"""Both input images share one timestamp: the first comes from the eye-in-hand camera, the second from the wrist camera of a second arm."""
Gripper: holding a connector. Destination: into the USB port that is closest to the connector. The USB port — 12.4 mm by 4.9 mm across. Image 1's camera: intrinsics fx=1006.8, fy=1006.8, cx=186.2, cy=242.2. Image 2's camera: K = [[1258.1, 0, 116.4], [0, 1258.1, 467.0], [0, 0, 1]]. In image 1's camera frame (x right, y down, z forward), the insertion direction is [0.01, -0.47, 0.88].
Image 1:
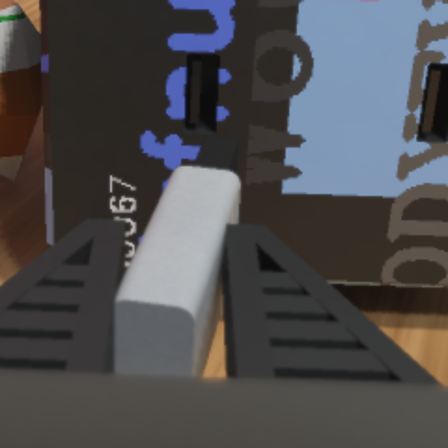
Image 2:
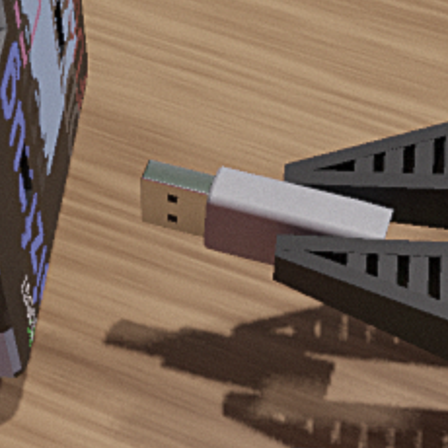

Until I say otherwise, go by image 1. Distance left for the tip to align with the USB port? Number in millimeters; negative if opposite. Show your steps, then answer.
Tip at (220, 177), USB port at (201, 94)
Gap along the axis ≈ 20.2 mm
Pushed straight in, it lands at (217, 122)
Its miss has a component of 14.3 px right
Scale that way ≈ 6.72 px/mm
Offset = 14.3 / 6.72 = 2.1 mm
Answer: 2.1
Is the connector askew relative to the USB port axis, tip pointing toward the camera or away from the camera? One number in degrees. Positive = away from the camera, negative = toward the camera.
-1
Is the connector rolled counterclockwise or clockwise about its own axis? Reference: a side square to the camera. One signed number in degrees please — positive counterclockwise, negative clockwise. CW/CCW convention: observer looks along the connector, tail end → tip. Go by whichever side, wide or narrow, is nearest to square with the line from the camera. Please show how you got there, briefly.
Across its tip, its midline runs from (203, 175) to (237, 179)
Square to the camera, that would run from (204, 171) to (236, 183)
So it's rolled about 15° counterclockwise
Answer: 15
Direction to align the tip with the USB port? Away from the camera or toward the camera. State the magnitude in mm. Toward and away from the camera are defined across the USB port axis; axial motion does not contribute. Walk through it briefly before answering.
Image 1: tip at (220, 177), USB port at (201, 94)
Image 2: tip at (145, 190), USB port at (26, 176)
Let g be the gap along the axis, d the offset away from image 1's camera, and s the offset to the right in image 1
s ≈ 2.1 mm
In image 1 it looks 10.9 mm out along the axis: 0.33 g + 0.94 d - 0.02 s = 10.9
In image 2 it looks 20.8 mm out along the axis: 0.98 g + 0.17 d + 0.12 s = 20.8
Solving: g = 20.2 mm, d = 4.6 mm
Answer: toward, 4.6 mm
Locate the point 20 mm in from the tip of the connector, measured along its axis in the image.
(192, 252)
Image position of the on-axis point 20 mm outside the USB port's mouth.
(202, 146)
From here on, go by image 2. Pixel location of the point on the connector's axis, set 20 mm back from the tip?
(255, 218)
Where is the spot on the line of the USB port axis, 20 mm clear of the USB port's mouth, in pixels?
(141, 185)
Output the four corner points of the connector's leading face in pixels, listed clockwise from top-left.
(149, 158), (148, 203), (141, 222), (140, 177)
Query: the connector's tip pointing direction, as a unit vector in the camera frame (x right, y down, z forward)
[-0.95, -0.28, 0.16]
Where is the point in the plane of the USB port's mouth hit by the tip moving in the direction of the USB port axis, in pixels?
(31, 181)
